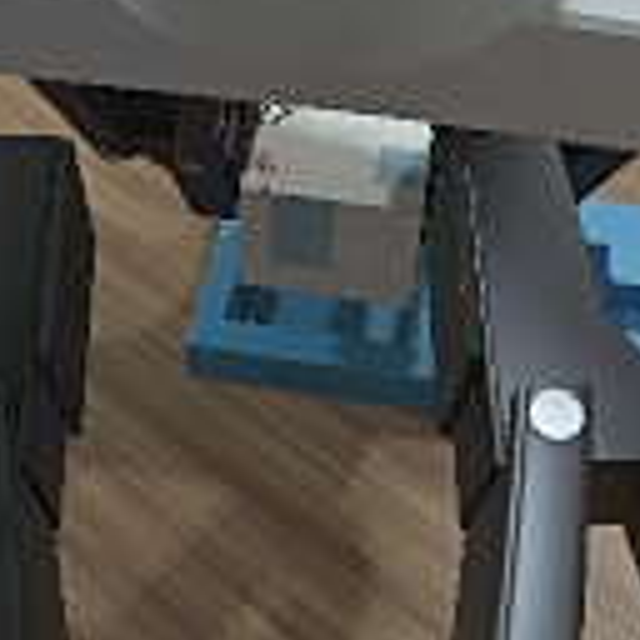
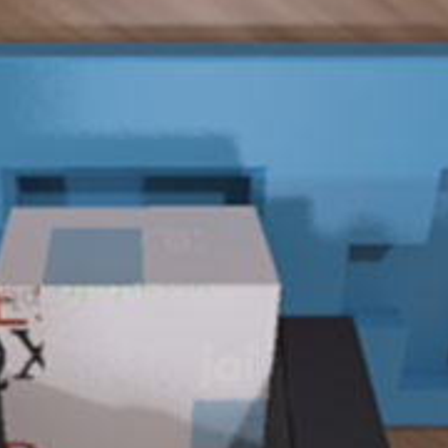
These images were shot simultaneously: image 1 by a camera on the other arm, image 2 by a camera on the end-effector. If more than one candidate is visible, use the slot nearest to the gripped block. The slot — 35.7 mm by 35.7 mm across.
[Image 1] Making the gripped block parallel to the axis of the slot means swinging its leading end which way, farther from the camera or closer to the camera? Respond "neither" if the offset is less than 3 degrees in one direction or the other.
neither
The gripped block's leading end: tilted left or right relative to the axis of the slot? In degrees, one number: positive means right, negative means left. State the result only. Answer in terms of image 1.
0
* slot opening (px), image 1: [332, 266]
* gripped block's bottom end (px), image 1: [334, 238]
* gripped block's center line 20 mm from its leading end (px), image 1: [341, 163]
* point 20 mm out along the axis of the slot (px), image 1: [338, 194]
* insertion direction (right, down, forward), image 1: [-0.02, 0.74, 0.68]
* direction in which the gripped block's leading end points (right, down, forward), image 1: [-0.02, 0.73, 0.68]
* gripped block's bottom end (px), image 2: [133, 313]
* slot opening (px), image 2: [133, 288]
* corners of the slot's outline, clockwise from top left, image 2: [13, 179], [253, 179], [237, 382], [29, 382]
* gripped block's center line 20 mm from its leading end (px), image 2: [134, 385]
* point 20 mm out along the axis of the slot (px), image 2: [133, 351]
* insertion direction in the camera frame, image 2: [0.00, -0.55, 0.84]
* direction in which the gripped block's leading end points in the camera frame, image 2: [-0.01, -0.56, 0.83]
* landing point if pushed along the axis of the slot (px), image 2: [133, 289]
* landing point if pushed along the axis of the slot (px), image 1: [332, 267]
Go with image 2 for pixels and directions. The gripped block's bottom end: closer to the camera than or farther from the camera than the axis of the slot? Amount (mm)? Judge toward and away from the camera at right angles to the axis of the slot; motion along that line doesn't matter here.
farther, 0.2 mm
